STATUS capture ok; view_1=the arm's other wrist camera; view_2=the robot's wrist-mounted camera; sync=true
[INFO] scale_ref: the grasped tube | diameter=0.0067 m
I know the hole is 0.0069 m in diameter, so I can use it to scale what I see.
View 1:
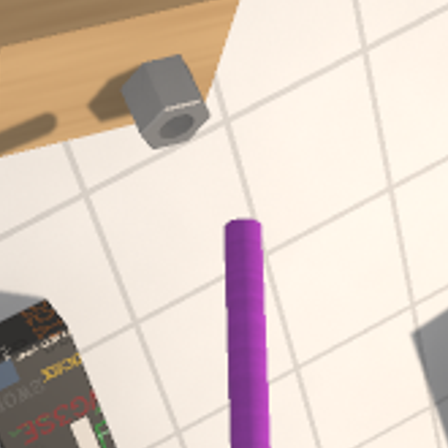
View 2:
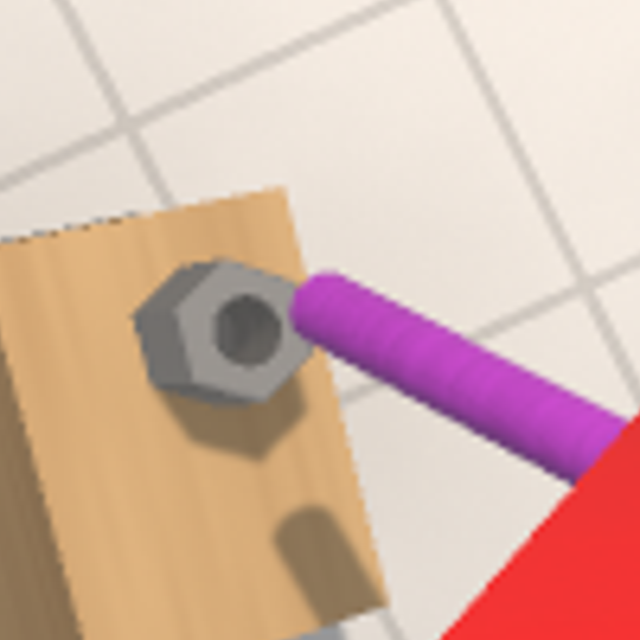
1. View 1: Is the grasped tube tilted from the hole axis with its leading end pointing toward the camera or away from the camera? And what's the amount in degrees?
7° away

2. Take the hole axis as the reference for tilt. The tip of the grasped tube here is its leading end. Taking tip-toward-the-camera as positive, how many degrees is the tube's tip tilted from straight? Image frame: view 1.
-7 degrees

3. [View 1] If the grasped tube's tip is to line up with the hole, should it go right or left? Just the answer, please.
Left

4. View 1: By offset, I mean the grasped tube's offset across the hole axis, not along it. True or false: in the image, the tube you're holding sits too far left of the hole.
False

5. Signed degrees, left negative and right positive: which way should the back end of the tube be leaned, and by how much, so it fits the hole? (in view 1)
+20°

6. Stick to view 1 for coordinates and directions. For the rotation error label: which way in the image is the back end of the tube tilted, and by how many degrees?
Left, 20°

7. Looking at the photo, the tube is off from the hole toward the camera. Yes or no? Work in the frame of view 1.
Yes
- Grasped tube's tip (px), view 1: (242,227)
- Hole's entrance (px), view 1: (176,126)
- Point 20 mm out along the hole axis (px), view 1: (217,218)
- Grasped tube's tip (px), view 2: (323,307)
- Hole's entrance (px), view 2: (247,331)
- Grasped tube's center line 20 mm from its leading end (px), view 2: (454,376)
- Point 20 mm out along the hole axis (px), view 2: (343,320)
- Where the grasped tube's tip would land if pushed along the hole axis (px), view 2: (203,322)
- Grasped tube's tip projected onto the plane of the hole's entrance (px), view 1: (189,111)

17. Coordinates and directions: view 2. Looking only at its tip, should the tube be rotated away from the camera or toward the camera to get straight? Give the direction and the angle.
Away from the camera, 4°
